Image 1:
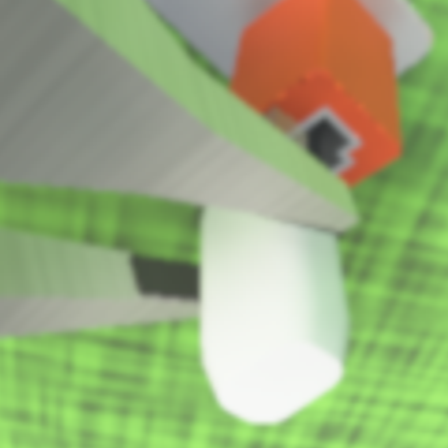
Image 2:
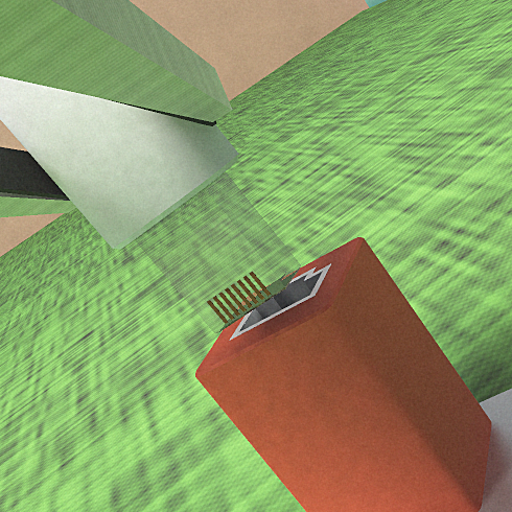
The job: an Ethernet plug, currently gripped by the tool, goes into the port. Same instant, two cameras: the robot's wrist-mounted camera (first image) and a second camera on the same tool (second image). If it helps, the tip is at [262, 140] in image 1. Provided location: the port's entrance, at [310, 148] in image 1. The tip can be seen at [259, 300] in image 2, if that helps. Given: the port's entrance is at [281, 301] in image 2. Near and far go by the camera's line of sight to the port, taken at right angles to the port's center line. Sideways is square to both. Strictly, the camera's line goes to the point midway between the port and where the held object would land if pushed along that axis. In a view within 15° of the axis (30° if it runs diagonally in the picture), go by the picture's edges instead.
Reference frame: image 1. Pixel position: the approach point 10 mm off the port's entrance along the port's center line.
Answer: [308, 188]
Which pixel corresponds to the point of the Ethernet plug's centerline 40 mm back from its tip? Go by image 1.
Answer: [275, 338]
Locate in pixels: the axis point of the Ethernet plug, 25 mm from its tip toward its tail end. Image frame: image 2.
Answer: [123, 136]
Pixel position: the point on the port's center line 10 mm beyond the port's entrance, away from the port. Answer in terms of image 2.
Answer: [236, 242]
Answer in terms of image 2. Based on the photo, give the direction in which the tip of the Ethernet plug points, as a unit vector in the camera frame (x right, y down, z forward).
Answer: [0.58, 0.77, 0.25]
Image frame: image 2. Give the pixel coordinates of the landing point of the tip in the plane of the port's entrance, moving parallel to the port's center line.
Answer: [278, 325]
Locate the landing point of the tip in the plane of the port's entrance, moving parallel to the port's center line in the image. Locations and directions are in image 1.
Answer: [263, 124]
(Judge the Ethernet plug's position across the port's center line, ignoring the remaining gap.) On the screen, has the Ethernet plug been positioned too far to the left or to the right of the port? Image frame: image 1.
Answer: It has been positioned too far to the left.
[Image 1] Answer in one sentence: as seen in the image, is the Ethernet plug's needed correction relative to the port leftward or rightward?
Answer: Its needed correction is rightward.
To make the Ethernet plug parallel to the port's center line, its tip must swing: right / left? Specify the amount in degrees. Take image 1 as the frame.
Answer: Right, 5°
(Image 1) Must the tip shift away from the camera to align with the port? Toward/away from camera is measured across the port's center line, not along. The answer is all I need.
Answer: Yes
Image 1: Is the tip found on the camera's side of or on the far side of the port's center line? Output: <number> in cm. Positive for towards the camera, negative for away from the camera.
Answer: +0.41
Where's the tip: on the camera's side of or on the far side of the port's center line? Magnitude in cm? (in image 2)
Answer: Camera's side, 0.85 cm
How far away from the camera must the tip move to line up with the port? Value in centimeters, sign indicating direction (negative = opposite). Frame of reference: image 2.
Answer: +0.85
